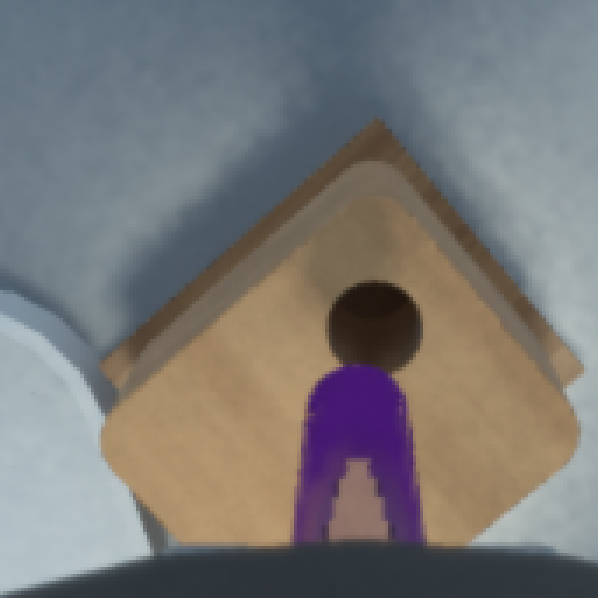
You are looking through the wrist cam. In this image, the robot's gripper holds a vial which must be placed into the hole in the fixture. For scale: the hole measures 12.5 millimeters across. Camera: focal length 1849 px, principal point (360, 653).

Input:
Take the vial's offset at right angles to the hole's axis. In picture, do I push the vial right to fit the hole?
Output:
Yes
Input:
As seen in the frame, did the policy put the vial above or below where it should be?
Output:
Below
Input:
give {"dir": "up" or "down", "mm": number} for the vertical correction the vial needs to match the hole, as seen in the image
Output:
{"dir": "up", "mm": 3}
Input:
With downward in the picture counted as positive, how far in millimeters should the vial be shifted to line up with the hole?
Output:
-3 mm
